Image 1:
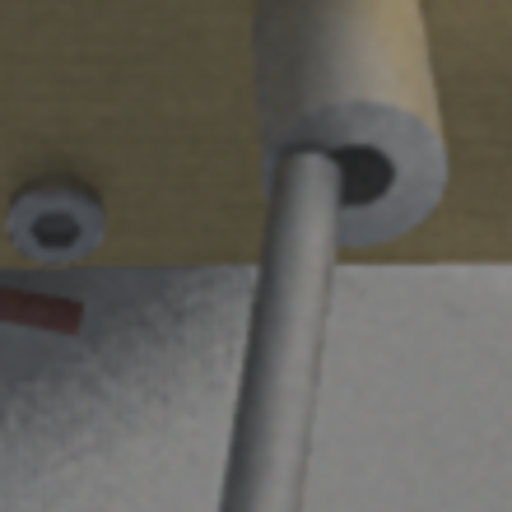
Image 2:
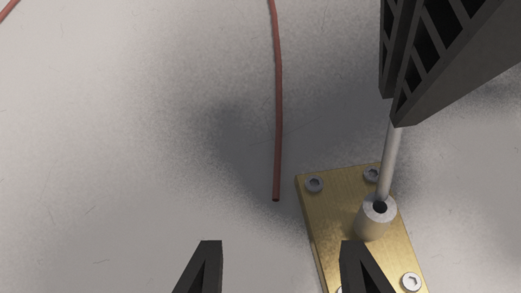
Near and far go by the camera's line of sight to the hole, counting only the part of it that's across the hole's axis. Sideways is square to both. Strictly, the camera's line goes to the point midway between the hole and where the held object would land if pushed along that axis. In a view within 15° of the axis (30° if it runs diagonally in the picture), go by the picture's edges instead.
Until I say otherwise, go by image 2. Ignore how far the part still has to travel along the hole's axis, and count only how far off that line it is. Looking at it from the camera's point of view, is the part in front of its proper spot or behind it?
behind
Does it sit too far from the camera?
Yes.
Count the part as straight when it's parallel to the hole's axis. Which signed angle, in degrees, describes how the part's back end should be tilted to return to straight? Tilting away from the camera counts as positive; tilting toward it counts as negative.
-4°
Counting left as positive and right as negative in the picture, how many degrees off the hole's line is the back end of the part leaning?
9°
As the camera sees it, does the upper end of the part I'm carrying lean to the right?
No
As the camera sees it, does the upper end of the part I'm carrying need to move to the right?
Yes
